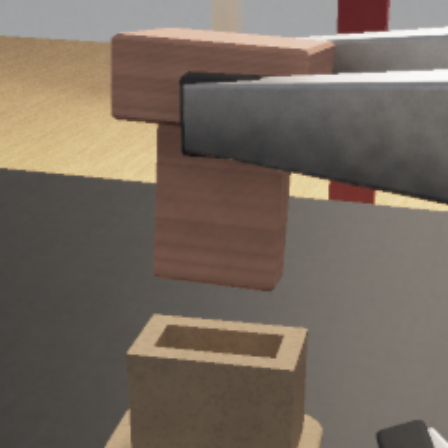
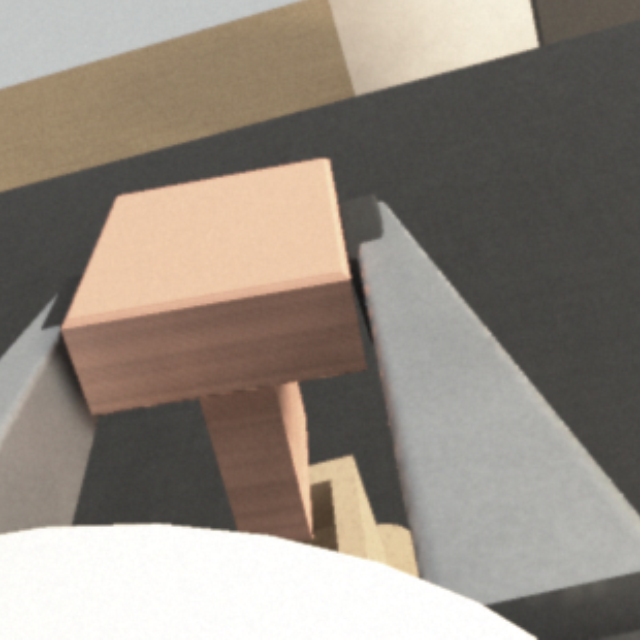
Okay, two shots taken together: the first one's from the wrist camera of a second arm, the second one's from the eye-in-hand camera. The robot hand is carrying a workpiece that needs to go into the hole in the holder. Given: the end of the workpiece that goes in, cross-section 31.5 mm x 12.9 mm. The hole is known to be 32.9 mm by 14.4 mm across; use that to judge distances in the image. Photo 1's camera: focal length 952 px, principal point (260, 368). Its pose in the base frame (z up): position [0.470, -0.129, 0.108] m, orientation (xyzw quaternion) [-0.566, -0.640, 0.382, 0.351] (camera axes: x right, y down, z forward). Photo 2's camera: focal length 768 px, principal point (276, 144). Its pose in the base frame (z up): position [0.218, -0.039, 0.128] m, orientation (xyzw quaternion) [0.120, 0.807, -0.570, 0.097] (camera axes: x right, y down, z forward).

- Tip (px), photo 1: (218, 279)
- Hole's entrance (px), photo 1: (219, 340)
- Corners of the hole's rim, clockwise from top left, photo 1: (167, 324), (284, 335), (275, 358), (153, 346)
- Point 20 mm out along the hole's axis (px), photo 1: (219, 271)
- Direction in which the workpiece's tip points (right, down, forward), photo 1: [-0.07, 0.92, 0.38]
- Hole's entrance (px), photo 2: (304, 546)
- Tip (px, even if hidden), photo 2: (278, 482)
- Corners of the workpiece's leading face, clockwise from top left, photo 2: (254, 434), (301, 426), (306, 539), (251, 547)
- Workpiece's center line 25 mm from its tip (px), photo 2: (253, 384)
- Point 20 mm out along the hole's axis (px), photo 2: (276, 474)
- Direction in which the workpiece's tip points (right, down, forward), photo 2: [0.19, 0.91, 0.37]
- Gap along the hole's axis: 18 mm
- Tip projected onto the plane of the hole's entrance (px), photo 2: (303, 545)
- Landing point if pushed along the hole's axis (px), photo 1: (218, 341)

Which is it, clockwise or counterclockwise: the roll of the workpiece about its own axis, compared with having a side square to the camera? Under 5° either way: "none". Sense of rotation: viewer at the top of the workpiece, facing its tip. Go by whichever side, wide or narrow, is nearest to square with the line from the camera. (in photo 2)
Clockwise

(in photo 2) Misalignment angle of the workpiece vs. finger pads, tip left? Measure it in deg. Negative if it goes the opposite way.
+6

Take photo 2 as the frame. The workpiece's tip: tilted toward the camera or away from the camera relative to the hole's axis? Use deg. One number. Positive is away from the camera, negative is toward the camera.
+3

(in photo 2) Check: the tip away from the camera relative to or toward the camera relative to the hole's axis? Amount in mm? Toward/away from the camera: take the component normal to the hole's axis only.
0 mm

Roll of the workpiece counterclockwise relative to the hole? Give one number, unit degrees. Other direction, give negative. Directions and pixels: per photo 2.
-1

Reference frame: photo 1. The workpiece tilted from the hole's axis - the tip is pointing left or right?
Left

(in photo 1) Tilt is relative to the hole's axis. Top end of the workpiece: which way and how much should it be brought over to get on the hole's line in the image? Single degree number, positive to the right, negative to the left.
-3°
